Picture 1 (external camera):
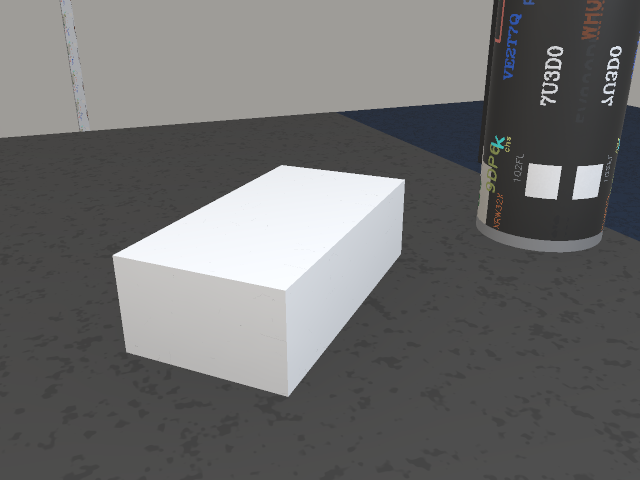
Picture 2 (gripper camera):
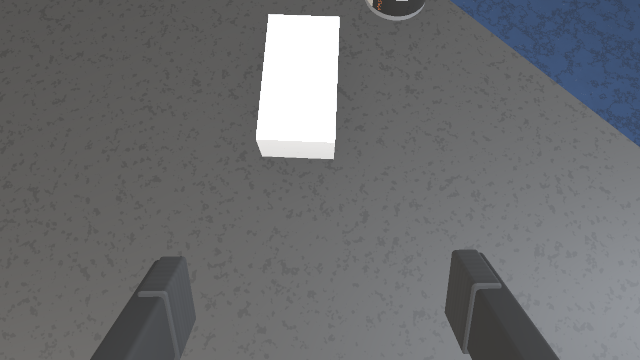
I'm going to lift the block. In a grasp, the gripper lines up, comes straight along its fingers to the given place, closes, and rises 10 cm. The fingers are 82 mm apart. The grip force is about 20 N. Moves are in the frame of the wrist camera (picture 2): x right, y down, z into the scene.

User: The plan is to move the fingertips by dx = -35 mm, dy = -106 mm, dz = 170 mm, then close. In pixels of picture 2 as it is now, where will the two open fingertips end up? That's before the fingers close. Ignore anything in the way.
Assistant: (218, 84) and (327, 82)

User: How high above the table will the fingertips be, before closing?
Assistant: 15 mm

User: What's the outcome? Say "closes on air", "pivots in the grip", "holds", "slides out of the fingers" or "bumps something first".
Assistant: bumps something first
